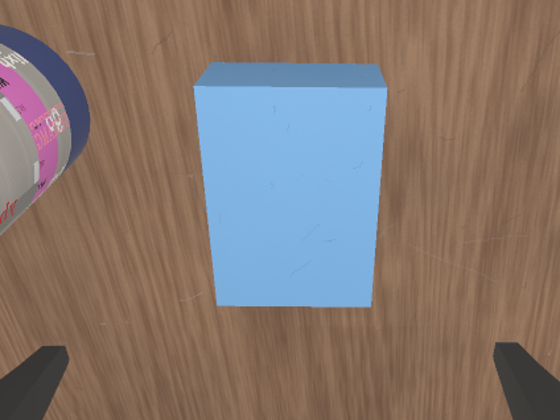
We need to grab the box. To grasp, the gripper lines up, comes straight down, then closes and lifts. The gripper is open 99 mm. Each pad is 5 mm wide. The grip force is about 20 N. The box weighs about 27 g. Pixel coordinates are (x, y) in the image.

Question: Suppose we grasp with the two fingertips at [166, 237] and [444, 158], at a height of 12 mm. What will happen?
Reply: It's held firmly, and lifts cleanly.
